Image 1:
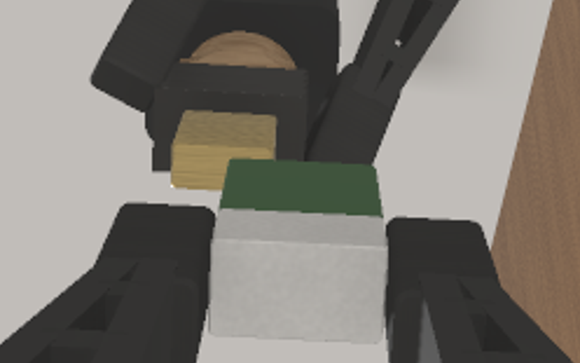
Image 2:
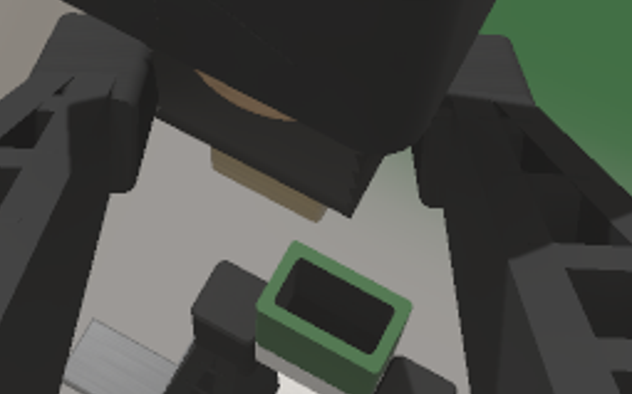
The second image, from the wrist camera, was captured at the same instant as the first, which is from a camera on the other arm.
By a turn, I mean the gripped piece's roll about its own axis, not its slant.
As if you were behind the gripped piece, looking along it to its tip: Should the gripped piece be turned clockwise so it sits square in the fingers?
no

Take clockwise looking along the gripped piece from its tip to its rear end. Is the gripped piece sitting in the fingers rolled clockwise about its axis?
no

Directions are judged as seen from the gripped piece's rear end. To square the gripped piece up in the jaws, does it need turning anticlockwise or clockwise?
anticlockwise

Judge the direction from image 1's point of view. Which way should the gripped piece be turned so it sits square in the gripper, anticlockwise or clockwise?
clockwise
